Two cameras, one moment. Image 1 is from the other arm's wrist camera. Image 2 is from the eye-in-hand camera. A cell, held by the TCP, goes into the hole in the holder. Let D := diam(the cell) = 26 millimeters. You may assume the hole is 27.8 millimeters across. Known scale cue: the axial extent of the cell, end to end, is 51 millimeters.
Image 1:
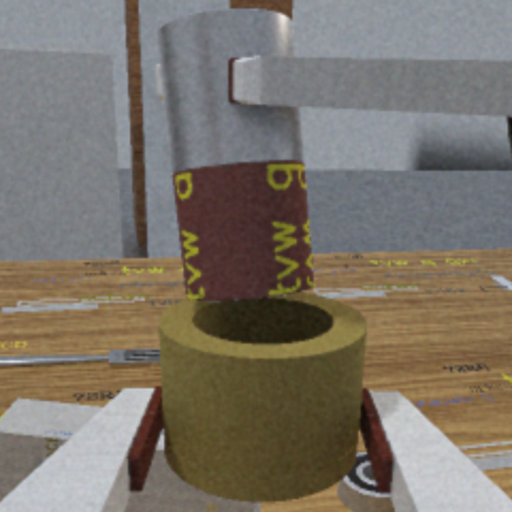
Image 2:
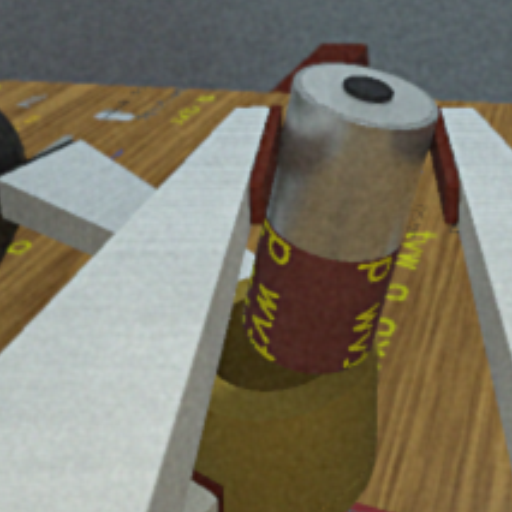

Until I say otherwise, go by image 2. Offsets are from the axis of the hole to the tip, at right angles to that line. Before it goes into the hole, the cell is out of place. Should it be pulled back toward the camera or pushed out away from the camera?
Pushed out
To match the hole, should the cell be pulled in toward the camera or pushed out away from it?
Pushed out
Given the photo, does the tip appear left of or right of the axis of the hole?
right
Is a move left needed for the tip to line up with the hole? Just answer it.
yes
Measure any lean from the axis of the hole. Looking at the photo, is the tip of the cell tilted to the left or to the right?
To the left.
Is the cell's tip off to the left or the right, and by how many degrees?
The left, 12.5°
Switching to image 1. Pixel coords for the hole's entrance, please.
(263, 318)
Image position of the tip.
(250, 292)
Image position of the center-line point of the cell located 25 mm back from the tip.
(238, 166)
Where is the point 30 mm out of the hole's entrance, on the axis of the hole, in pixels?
(266, 160)
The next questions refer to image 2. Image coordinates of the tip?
(308, 324)
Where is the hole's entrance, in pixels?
(275, 336)
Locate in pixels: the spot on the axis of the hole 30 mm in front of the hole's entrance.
(271, 202)
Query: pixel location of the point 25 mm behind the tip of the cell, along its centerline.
(336, 214)
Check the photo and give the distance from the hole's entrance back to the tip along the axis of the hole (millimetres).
3.4
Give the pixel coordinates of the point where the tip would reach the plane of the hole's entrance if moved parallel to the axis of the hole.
(309, 338)
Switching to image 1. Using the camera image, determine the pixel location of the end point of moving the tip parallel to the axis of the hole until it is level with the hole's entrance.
(250, 308)
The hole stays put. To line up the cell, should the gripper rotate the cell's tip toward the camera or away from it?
Rotate the tip 10.9° away from the camera.
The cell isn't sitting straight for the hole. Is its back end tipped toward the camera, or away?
Away
